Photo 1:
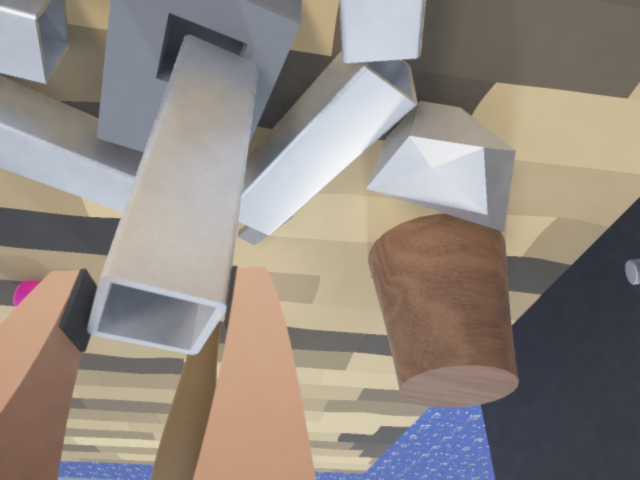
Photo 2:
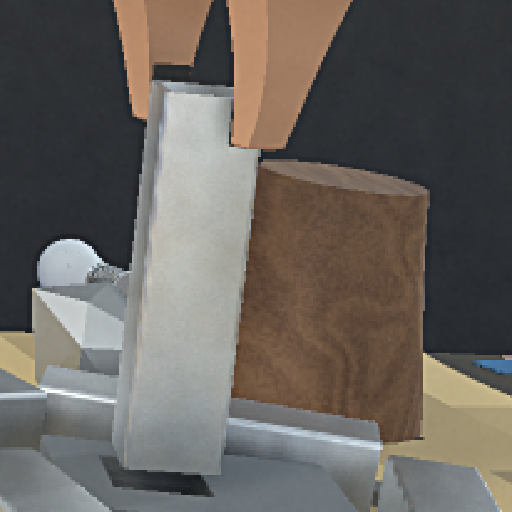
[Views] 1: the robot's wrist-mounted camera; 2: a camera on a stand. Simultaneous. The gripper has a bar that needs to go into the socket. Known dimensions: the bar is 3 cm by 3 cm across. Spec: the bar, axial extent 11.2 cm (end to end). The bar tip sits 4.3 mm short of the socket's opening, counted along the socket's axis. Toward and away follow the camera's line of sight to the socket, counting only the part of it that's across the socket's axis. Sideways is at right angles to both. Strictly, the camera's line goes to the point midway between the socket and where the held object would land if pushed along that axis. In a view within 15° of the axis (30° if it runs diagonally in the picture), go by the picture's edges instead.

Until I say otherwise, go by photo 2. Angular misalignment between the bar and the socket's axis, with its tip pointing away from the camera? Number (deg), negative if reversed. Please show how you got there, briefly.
If it were straight, the bar would be seen about 74° from end-on
It's seen about 73° from end-on
Its tail end leans 74 - 73 = 1° closer to the camera, so its tip points farther from the camera
Final answer: 1

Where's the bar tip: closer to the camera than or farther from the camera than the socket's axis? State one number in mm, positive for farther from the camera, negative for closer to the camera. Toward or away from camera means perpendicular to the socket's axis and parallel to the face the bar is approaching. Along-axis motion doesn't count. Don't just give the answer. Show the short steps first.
Photo 2: tip at (165, 456), socket at (155, 475)
Photo 1: tip at (212, 80), socket at (200, 61)
Let g be the gap along the axis, d the offset away from photo 2's camera, and s the offset to the right in photo 2
s ≈ 1.9 mm
In photo 2 it looks 6.1 mm out along the axis: 0.96 g + 0.28 d = 6.1
In photo 1 it looks 6.6 mm across the axis (right is positive): 0.98 d - 0.22 s = 6.6
Solving: g = 4.3 mm, d = 7.2 mm
Final answer: 7.2

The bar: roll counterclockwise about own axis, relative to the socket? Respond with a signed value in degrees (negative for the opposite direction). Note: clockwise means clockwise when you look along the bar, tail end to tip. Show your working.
Across its tip, its midline runs from (116, 453) to (214, 460)
Matched to the socket, that would run from (116, 453) to (213, 459)
So it's rolled about 2° clockwise
Final answer: -2

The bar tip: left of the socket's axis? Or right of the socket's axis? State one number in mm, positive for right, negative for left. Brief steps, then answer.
Tip at (165, 456), socket at (155, 475)
Gap along the axis ≈ 4.3 mm
Pushed straight in, it lands at (163, 470)
Its miss has a component of 6.4 px right
Scale that way ≈ 3.34 px/mm
Offset = 6.4 / 3.34 = 1.9 mm
Final answer: 1.9

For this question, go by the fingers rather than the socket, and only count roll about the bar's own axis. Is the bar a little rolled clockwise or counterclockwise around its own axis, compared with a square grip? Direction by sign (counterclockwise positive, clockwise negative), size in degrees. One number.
-27

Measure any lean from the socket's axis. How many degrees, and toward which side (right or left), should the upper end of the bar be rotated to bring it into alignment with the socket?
3° to the right

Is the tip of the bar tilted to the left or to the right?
The tip is tilted to the right.

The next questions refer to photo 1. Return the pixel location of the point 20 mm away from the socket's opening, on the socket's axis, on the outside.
(191, 91)

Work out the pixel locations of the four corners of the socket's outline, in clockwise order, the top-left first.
(168, 12), (247, 44), (227, 103), (155, 78)

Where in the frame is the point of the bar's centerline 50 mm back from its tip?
(193, 161)

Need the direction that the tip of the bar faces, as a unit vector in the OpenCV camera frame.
[-0.01, -0.76, 0.65]

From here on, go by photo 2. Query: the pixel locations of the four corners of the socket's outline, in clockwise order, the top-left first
(98, 455), (195, 465), (215, 497), (113, 486)

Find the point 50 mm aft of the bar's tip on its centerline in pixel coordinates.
(183, 295)

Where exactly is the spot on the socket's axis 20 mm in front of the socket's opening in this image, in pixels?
(166, 411)

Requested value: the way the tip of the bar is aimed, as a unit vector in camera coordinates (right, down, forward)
[-0.11, 0.98, 0.14]

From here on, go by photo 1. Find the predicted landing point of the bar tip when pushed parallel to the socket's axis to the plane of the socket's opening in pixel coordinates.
(214, 74)

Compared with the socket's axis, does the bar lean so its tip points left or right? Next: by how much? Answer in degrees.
0°
